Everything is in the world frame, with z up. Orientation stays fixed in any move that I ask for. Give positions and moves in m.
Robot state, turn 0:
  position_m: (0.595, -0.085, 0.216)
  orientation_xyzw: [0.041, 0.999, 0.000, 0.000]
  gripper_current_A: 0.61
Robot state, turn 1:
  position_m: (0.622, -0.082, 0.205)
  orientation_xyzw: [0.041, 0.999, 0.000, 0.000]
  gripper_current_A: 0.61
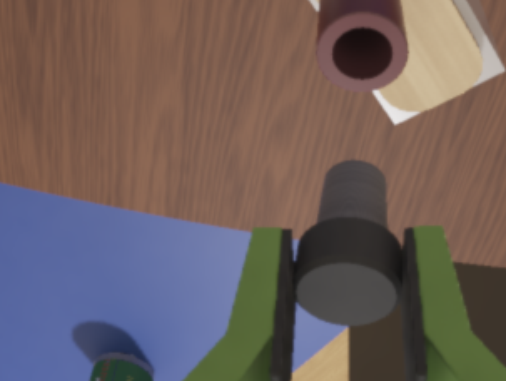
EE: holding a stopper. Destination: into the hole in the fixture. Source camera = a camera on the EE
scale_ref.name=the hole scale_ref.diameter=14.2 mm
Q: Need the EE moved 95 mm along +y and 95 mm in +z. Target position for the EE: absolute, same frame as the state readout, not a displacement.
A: (0.622, 0.013, 0.300)
